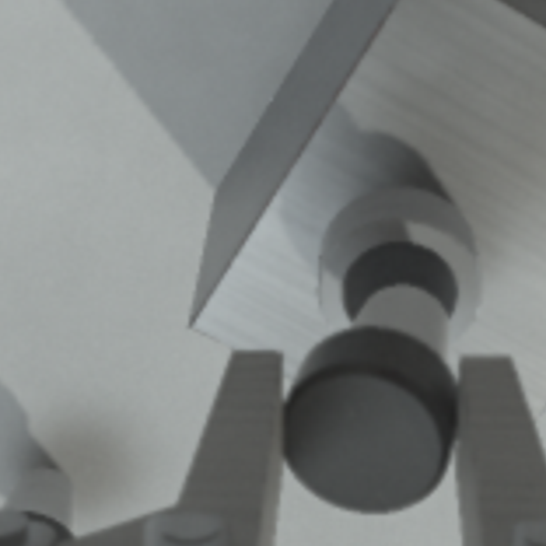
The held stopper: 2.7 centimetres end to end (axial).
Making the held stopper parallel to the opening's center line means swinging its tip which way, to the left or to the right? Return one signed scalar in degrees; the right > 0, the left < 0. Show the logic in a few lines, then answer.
Tip at [404, 326]
20 mm back along its center line: [373, 412]
If it were straight, that would be at [406, 417]
The difference has a component of 33.0 px to the left
At about 9.45 px/mm, that's 33.0 / 9.45 = 3.5 mm
Its rear end leans asin(3.5 / 20) = 10° that way, so its tip points to the right
Answer: -10

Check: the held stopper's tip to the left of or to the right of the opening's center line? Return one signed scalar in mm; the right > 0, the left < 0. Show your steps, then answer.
Tip at [404, 326], opening at [399, 293]
Gap along the axis ≈ 7.0 mm
Pushed straight in, it lands at [404, 298]
Its miss has a component of 4.6 px to the right
Scale that way ≈ 8.4 px/mm
Offset = 4.6 / 8.4 = 0.5 mm
Answer: 0.5

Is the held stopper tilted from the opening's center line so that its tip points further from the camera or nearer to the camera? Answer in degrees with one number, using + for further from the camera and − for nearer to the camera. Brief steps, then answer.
Tip at [404, 326]
20 mm back along its center line: [373, 412]
If it were straight, that would be at [406, 417]
The difference has a component of 4.1 px nearer to the camera
At about 8.05 px/mm, that's 4.1 / 8.05 = 0.5 mm
Its rear end leans asin(0.5 / 20) = 1° that way, so its tip points further from the camera
Answer: 1

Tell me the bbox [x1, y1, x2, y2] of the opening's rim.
[341, 241, 457, 344]

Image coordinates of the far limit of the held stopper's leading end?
[405, 367]

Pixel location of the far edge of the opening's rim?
[400, 344]

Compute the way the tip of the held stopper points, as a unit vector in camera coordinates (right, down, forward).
[0.20, -0.48, 0.85]

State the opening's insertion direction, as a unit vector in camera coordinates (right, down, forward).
[0.02, -0.51, 0.86]

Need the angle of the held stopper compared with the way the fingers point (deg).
12

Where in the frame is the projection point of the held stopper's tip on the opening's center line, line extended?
[400, 322]

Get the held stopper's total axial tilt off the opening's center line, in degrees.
10
